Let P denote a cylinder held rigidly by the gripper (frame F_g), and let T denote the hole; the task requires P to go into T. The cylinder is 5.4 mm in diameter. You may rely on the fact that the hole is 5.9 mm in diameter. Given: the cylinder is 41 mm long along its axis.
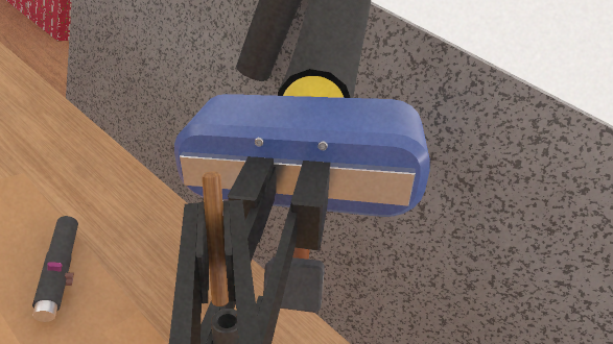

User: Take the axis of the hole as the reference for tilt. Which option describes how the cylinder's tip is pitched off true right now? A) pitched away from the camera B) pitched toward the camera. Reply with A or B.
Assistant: B
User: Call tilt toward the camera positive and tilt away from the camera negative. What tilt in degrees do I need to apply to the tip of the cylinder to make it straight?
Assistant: -14°
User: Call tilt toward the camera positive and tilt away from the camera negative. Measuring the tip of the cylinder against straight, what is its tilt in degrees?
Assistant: +14°
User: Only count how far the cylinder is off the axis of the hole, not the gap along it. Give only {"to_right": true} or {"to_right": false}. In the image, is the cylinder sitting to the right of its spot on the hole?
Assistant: {"to_right": false}
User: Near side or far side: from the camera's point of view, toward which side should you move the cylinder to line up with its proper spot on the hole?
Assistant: Near side
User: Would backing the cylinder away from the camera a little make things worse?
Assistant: Yes
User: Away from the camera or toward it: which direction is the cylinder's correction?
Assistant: Toward the camera.
